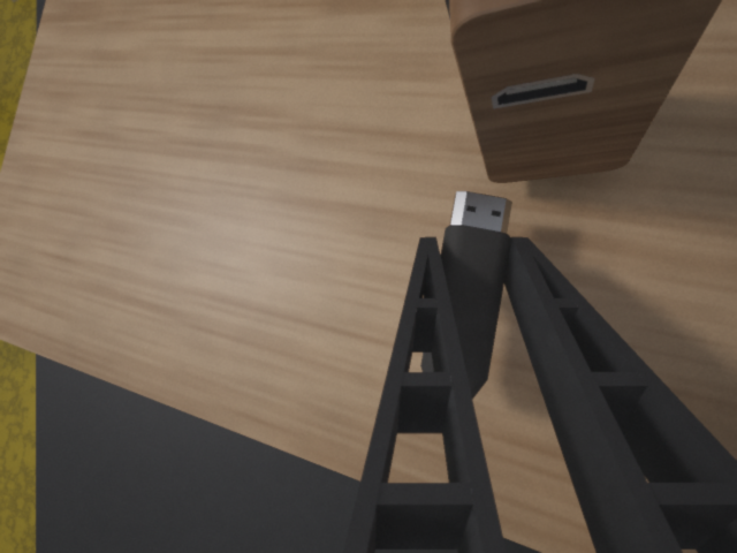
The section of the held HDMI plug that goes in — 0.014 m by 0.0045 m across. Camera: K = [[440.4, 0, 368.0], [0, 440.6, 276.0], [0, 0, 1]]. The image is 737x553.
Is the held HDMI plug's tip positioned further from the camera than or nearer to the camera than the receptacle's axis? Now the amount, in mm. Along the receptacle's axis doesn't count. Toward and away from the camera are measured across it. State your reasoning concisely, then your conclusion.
Tip at (484, 196), receptacle at (541, 90)
Gap along the axis ≈ 6.9 mm
Pushed straight in, it lands at (483, 170)
Its miss has a component of 68.2 px further from the camera
Scale that way ≈ 1.98 px/mm
Offset = 68.2 / 1.98 = 34.4 mm
Final answer: Further, 34.4 mm

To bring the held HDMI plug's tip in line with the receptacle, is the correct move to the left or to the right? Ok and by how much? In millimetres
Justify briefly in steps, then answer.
Tip at (484, 196), receptacle at (541, 90)
Gap along the axis ≈ 6.9 mm
Pushed straight in, it lands at (483, 170)
Its miss has a component of 59.3 px to the left
Scale that way ≈ 5.01 px/mm
Offset = 59.3 / 5.01 = 11.8 mm
Final answer: Right, 11.8 mm

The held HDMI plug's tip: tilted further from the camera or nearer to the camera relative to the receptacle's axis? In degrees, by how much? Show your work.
If it were straight, the held HDMI plug would be seen about 73° from end-on
It's seen about 74° from end-on
Its back end leans 74 - 73 = 1° further from the camera, so its tip points nearer to the camera
Final answer: Nearer, 1°

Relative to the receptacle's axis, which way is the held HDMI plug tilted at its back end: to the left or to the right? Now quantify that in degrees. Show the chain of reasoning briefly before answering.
Tip at (484, 196)
30 mm back along its center line: (463, 315)
If it were straight, that would be at (489, 317)
The difference has a component of 25.4 px to the left
At about 4.22 px/mm, that's 25.4 / 4.22 = 6.0 mm
Its back end leans asin(6.0 / 30) = 12° that way, so its tip points to the right
Final answer: Left, 12°

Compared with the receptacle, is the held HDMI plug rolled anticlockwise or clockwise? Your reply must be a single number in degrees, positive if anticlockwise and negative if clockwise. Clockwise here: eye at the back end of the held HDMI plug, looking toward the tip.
-20

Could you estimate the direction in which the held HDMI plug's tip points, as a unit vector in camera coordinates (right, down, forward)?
[0.19, -0.98, 0.06]

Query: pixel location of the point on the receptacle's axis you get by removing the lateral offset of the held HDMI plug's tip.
(543, 129)
